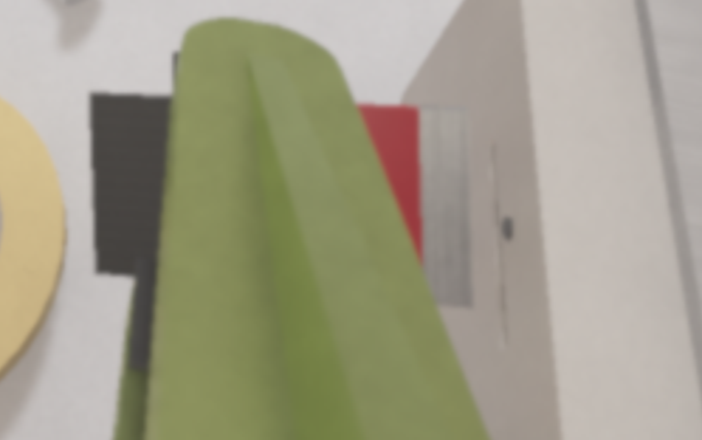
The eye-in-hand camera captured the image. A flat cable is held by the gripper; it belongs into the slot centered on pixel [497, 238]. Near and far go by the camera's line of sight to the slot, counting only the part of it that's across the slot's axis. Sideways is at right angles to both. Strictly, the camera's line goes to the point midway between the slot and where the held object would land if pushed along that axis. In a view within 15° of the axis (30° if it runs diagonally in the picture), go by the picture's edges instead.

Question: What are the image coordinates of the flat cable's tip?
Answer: (470, 208)
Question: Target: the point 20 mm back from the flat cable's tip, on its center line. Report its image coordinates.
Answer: (236, 192)
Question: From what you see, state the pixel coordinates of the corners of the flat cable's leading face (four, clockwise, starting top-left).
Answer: (468, 109), (468, 111), (473, 307), (473, 303)
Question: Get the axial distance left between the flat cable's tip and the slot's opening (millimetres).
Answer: 5.9
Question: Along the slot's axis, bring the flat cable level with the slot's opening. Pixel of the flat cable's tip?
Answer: (541, 217)
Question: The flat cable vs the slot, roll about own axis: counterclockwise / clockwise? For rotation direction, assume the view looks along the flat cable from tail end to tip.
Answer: clockwise
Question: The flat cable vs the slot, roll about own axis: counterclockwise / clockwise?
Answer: clockwise
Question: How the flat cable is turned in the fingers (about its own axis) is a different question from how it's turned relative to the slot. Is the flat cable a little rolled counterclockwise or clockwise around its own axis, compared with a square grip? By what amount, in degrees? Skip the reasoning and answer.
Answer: 7.4° counterclockwise
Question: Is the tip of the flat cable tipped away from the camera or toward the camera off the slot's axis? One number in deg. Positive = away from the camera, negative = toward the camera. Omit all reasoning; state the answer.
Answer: -13.3
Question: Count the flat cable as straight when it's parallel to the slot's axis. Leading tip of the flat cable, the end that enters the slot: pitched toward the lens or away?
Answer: Toward the lens
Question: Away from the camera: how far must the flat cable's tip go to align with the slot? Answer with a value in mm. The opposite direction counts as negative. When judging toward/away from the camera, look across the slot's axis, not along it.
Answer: 11.9
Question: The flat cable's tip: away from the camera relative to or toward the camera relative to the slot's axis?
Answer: toward
